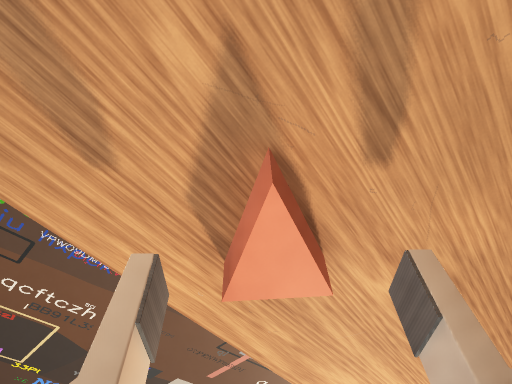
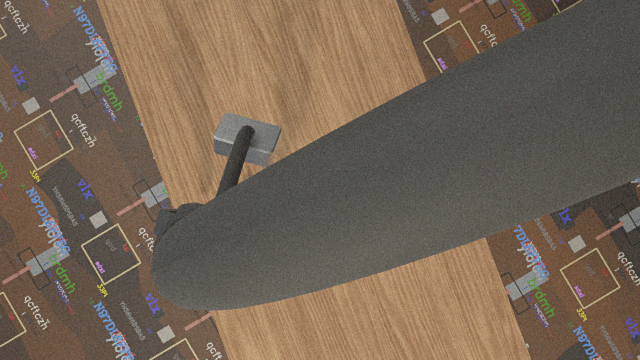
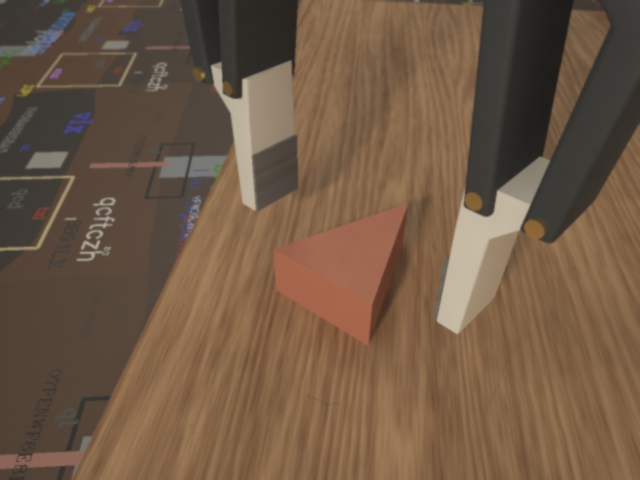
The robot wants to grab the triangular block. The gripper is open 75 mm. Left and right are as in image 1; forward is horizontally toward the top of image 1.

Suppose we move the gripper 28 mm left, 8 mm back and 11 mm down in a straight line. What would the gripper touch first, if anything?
The triangular block
